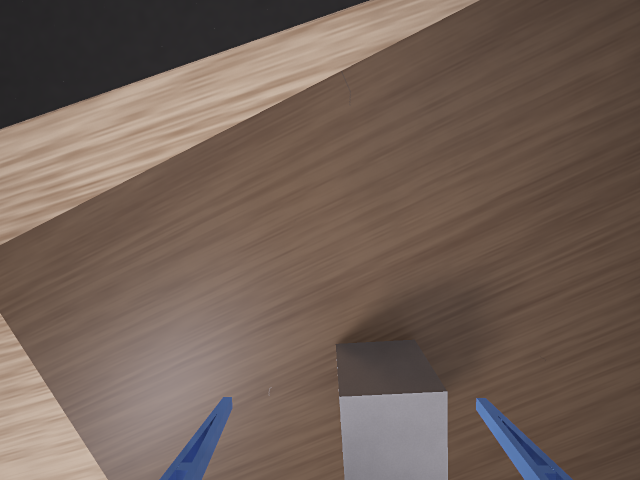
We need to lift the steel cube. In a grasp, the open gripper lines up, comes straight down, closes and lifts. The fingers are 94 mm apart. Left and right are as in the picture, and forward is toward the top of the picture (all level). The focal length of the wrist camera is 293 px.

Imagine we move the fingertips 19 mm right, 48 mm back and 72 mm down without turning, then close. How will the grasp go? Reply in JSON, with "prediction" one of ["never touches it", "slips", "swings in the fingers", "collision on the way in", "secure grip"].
{"prediction": "secure grip"}

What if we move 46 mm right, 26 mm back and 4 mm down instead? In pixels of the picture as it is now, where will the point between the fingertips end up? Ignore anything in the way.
[464, 456]

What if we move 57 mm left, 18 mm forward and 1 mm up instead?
[203, 358]

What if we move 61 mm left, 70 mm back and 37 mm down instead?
[232, 470]

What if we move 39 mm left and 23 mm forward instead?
[249, 347]

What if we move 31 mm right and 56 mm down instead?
[398, 335]

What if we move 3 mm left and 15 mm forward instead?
[346, 366]

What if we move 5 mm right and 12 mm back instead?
[365, 431]
